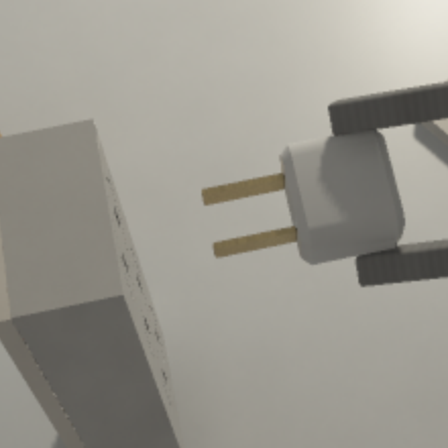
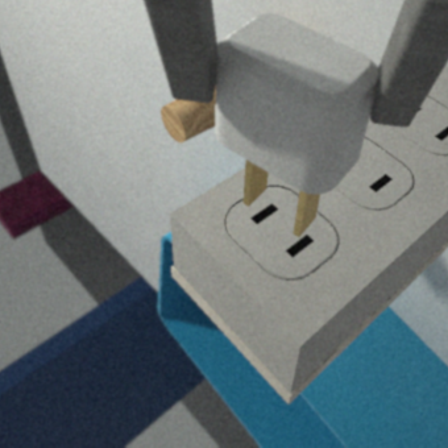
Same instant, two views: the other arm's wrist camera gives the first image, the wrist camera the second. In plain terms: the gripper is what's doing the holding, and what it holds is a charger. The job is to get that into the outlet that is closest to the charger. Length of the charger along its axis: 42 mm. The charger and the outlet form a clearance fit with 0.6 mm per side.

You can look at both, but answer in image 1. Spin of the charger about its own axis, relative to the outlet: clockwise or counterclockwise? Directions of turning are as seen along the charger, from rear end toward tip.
Counterclockwise
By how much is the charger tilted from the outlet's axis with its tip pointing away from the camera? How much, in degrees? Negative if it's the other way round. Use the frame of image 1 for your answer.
0
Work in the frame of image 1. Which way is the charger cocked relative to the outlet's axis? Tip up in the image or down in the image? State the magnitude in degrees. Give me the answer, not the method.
0°
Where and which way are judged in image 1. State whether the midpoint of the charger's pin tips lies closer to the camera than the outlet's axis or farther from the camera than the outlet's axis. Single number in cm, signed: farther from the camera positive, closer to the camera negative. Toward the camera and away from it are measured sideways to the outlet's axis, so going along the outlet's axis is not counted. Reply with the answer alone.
-1.1
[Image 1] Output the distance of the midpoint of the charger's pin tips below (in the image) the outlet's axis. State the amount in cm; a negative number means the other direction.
0.0
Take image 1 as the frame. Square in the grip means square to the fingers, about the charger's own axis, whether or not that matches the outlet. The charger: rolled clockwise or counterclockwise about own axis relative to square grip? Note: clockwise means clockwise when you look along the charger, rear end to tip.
Clockwise
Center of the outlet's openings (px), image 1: [121, 240]
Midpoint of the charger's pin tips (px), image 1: [207, 224]
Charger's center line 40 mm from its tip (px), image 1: [384, 187]
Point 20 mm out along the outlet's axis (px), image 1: [206, 222]
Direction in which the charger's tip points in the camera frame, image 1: [-0.98, 0.21, -0.05]
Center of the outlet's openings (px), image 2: [281, 229]
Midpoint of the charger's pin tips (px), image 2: [279, 211]
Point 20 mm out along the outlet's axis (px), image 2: [289, 174]
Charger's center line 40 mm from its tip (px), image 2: [298, 58]
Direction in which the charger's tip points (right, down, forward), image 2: [-0.12, 0.74, 0.67]
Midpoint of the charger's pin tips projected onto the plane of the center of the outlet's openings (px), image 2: [272, 266]
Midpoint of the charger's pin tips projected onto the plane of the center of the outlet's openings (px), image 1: [118, 242]
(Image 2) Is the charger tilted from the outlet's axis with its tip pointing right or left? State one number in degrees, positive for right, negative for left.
0
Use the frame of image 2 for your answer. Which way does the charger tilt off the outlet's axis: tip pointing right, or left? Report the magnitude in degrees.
0°
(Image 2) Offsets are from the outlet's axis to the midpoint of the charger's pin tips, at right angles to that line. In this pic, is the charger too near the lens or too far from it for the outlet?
Too near
